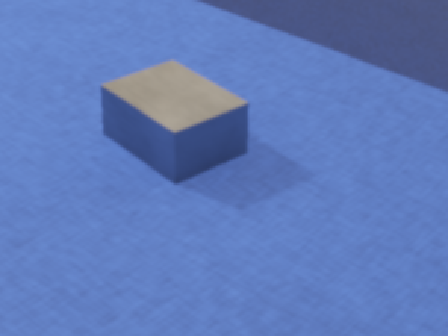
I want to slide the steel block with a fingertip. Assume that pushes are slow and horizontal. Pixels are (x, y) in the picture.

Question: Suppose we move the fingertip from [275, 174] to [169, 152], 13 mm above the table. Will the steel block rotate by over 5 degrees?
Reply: Yes.
